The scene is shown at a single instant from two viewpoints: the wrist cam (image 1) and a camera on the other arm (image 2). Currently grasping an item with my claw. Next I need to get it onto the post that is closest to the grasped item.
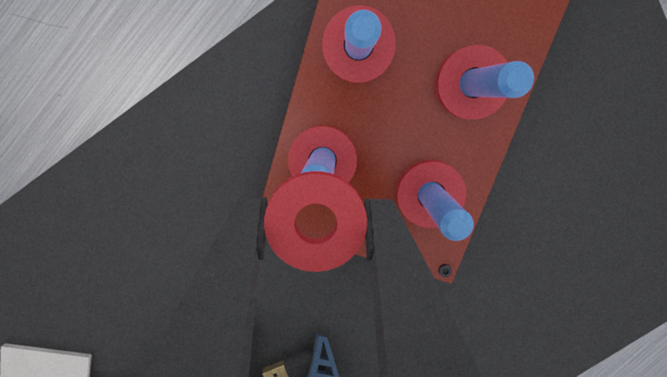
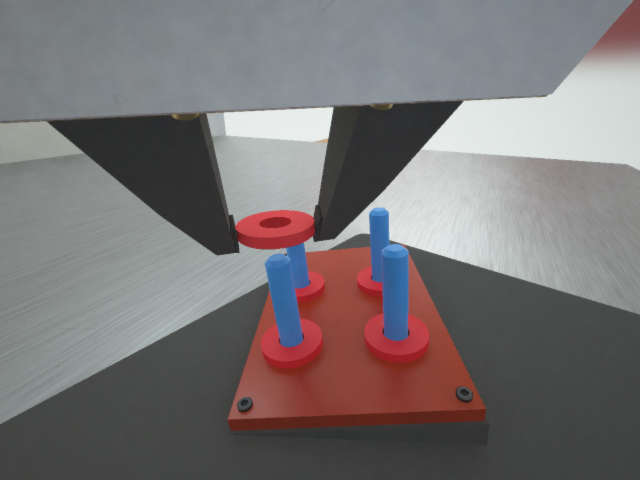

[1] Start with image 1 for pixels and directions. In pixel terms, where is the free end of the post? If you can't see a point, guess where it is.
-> (315, 182)

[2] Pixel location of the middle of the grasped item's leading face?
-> (315, 219)

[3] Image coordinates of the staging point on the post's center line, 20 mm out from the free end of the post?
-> (309, 197)

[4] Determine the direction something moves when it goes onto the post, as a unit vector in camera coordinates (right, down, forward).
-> [0.03, -0.22, 0.97]

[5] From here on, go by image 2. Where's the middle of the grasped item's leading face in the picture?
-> (276, 233)

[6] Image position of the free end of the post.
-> (276, 257)

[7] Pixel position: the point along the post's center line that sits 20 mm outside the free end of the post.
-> (268, 211)

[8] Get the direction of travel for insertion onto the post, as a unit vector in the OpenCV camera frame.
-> [0.11, 0.91, 0.40]

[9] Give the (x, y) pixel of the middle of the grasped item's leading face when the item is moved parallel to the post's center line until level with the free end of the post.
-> (282, 265)

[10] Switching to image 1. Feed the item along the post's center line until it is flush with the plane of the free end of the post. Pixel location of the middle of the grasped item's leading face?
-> (318, 206)

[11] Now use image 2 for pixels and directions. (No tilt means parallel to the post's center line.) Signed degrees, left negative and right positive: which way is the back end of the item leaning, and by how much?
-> +4°

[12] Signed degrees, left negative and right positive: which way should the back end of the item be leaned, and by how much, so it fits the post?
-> -4°

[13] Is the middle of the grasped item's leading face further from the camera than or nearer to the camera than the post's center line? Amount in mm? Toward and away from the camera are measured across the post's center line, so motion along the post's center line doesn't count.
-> nearer, 8 mm

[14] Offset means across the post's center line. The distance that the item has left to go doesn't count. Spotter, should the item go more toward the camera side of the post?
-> No

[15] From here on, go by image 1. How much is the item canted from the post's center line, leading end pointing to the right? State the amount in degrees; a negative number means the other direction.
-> -4

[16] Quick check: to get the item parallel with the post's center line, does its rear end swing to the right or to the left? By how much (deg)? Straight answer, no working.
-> left, 4°
